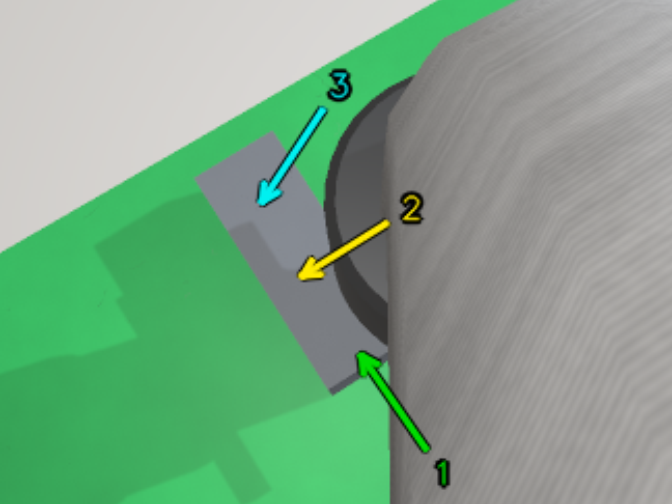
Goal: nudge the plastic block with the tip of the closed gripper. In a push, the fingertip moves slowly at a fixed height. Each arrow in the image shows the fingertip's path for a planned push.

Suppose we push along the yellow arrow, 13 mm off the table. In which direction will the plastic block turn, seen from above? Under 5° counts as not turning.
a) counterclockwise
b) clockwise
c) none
c
